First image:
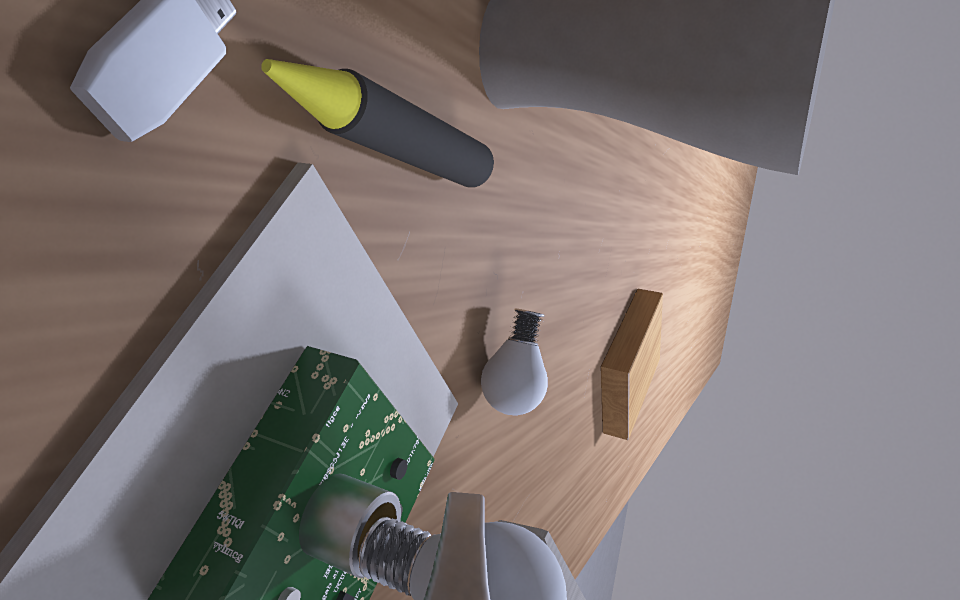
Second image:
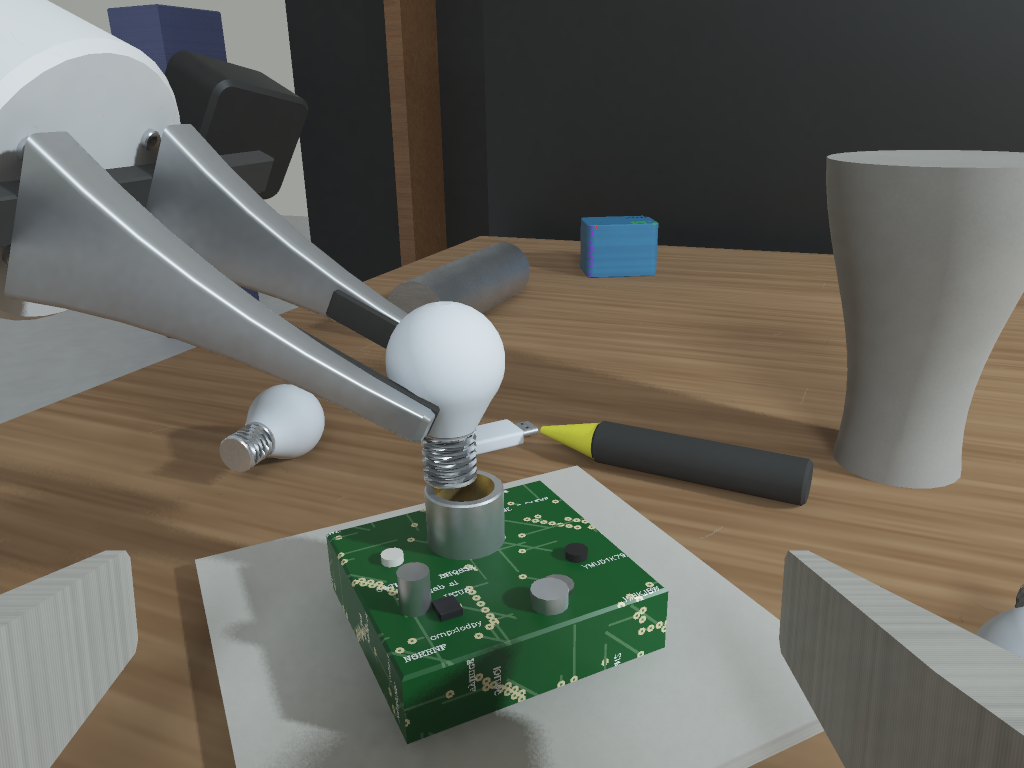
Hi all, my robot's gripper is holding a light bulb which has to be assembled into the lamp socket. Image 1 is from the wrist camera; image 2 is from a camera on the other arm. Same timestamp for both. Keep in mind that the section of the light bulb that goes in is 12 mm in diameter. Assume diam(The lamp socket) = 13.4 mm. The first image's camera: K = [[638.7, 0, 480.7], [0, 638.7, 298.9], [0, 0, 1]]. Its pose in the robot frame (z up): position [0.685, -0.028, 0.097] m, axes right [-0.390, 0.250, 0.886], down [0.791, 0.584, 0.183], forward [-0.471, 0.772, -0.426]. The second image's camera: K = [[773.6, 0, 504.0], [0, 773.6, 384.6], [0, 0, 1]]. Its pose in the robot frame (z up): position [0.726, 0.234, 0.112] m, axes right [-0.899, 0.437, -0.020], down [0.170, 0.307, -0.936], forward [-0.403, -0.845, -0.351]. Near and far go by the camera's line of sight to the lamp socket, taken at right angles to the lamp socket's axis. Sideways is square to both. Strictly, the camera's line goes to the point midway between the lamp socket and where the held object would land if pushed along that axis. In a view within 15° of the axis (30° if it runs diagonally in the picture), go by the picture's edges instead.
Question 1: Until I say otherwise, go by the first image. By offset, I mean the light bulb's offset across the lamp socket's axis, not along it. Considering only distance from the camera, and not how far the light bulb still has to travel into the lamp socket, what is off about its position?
It is too close to the camera

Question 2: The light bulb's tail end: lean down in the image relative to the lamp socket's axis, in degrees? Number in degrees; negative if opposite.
-1

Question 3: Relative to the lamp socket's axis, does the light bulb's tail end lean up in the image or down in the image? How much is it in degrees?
1° up

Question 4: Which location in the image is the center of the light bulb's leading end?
x=375, y=546

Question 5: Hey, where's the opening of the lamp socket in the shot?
x=377, y=535

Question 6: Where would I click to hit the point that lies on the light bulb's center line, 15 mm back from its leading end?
x=441, y=572

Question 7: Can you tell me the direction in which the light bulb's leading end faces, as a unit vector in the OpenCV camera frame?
[-0.89, -0.16, 0.43]

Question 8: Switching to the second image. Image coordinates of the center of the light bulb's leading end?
x=450, y=478

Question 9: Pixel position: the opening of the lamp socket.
x=464, y=486

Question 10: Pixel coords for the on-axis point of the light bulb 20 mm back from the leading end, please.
x=446, y=391

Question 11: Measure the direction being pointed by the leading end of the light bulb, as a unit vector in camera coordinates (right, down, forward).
[0.01, 0.94, 0.33]

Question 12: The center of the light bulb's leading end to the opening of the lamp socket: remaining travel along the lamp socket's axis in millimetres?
1.7 mm

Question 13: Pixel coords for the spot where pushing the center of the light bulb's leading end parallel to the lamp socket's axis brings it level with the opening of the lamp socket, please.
x=450, y=485

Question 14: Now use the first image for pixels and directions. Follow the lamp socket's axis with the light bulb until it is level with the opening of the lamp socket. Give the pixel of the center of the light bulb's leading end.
x=368, y=543
